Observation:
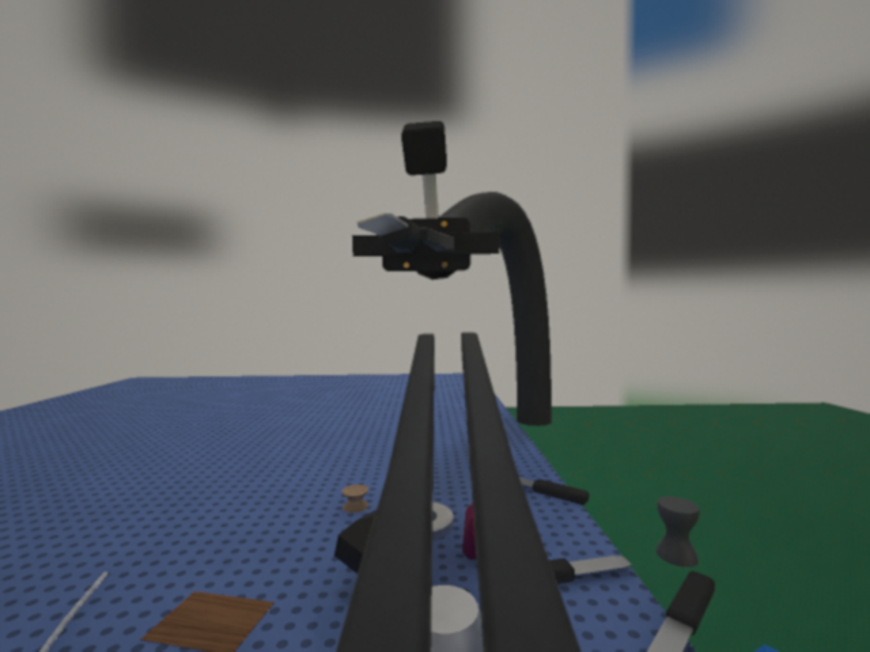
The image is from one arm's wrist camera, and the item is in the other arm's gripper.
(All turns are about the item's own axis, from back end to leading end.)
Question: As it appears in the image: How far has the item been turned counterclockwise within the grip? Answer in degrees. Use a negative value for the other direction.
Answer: 15
